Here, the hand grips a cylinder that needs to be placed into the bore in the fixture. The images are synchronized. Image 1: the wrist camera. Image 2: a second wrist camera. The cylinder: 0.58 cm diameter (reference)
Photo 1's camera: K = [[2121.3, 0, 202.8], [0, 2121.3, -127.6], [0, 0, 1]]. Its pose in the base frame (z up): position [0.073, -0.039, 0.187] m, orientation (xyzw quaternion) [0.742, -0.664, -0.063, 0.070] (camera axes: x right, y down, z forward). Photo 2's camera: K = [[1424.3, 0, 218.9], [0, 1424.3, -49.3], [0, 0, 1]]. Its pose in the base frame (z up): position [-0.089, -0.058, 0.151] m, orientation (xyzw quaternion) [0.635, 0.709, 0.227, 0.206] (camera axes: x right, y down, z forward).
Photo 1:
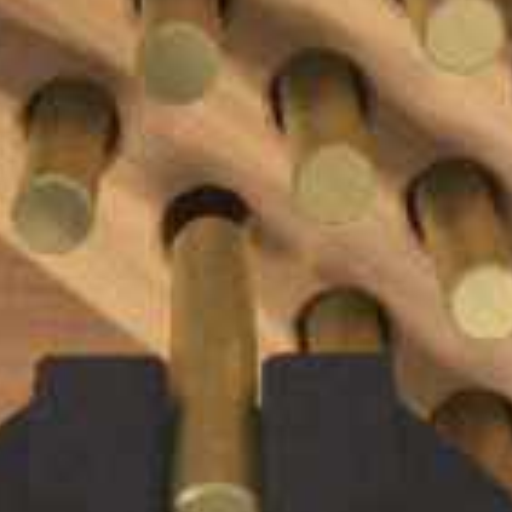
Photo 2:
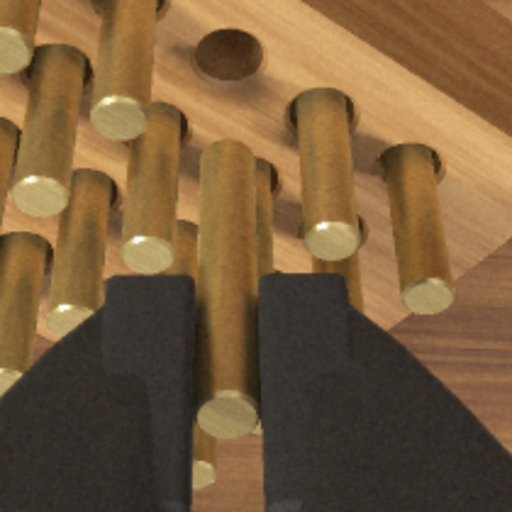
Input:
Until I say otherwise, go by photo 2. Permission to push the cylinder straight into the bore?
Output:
Not yet. Swing the cylinder's rear end 5.5° further from the camera, pivoting on its tip. Move the cylinder 3.4 mm nearer to the camera. Then slide it straight in.
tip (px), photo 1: (211, 251)
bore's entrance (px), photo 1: (208, 233)
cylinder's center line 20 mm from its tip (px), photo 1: (213, 392)
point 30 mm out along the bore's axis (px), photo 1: (209, 397)
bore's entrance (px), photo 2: (229, 58)
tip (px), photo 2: (227, 158)
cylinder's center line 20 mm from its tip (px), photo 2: (227, 291)
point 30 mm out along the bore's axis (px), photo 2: (230, 260)
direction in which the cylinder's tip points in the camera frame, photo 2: [0.01, -0.50, 0.86]
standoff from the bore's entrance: 12.6 mm
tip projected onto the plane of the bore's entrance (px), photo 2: (227, 81)
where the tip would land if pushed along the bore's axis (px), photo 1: (211, 193)
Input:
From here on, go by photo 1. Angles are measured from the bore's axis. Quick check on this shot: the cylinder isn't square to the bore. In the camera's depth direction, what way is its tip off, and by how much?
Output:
Toward the camera, 5.5°
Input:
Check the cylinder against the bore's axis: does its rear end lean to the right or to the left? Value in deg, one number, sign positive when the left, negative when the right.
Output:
-0.1
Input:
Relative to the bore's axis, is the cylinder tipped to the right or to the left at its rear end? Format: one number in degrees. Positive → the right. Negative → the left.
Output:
0.1
